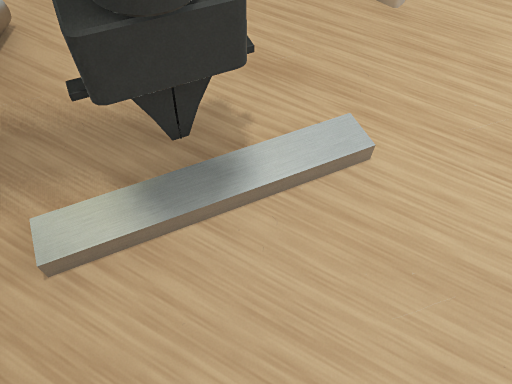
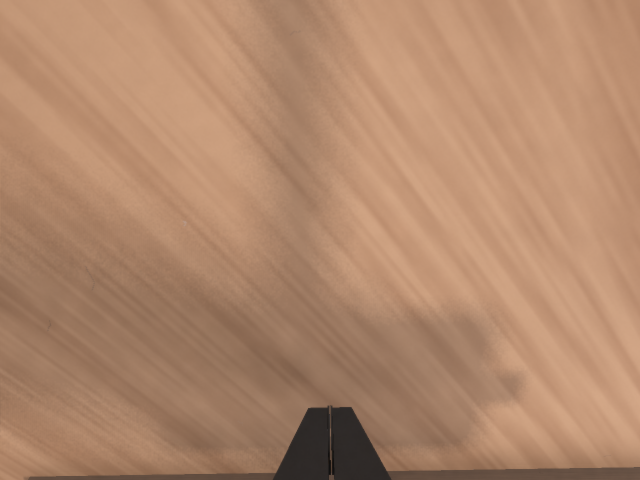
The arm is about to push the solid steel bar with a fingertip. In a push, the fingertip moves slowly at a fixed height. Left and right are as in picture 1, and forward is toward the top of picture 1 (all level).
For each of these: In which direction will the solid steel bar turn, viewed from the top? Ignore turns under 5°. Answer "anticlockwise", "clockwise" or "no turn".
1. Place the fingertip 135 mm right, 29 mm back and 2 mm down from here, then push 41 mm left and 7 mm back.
no turn
